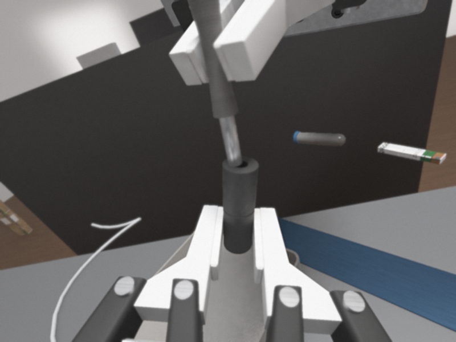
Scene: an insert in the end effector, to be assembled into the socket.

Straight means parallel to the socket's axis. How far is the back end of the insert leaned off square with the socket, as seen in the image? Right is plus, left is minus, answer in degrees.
-11°
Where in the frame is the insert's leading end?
[235, 163]
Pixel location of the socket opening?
[240, 164]
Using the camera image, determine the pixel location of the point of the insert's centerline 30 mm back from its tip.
[214, 53]
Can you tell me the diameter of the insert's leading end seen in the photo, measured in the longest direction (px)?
14 px
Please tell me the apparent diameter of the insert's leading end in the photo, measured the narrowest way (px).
6 px
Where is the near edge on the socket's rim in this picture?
[240, 168]
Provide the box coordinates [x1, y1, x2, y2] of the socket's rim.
[232, 160, 248, 168]
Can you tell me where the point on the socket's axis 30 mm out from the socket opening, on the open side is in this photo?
[244, 53]
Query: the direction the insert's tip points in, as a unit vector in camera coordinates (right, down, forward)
[0.18, 0.85, 0.49]
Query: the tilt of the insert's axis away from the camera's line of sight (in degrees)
63°
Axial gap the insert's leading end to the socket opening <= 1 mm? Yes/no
yes
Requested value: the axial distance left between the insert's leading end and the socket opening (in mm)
0.5 mm
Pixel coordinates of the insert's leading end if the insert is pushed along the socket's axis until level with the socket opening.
[235, 164]
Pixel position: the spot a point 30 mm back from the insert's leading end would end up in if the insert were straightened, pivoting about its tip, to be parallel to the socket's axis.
[237, 51]
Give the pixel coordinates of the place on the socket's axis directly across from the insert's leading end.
[240, 162]
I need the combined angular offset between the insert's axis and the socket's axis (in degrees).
11°
